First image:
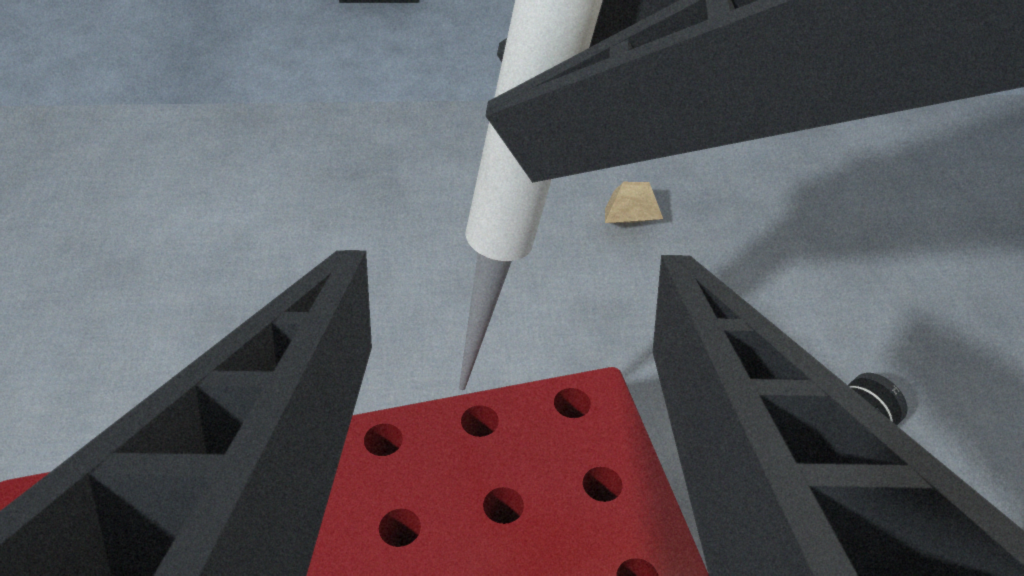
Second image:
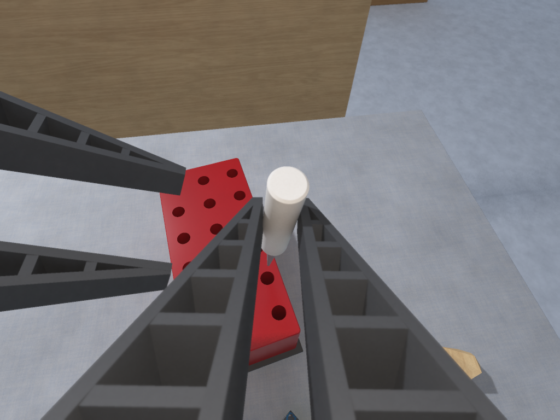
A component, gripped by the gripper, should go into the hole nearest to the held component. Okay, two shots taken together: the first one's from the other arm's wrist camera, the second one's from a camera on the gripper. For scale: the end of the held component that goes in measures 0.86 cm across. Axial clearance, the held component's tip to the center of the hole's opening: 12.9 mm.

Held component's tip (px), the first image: (462, 387)
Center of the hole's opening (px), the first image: (479, 420)
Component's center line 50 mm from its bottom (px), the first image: (498, 241)
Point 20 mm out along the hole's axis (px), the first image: (480, 375)
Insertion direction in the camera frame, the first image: [-0.03, 0.69, 0.72]
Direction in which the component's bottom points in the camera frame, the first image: [-0.20, 0.73, 0.66]
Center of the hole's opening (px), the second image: (267, 278)
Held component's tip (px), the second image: (268, 264)
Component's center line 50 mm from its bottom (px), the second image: (273, 243)
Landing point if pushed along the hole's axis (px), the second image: (268, 271)
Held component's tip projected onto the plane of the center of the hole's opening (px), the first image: (462, 416)
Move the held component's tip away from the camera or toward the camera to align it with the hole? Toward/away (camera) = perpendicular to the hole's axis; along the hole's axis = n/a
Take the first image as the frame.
Toward
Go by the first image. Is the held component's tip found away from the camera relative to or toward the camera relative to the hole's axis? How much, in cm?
Away, 0.15 cm
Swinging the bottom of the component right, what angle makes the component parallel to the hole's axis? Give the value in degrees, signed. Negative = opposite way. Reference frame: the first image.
10
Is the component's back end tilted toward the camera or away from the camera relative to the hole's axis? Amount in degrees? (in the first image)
Away, 4°
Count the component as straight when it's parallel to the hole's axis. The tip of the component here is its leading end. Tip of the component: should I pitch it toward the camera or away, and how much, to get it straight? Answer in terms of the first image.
Away, 4°
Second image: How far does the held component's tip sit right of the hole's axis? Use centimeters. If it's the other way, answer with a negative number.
0.14
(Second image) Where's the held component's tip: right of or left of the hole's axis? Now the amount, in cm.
Right, 0.14 cm
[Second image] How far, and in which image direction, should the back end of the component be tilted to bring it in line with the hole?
4° to the left
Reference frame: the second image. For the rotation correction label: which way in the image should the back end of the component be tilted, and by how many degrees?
Left, 4°
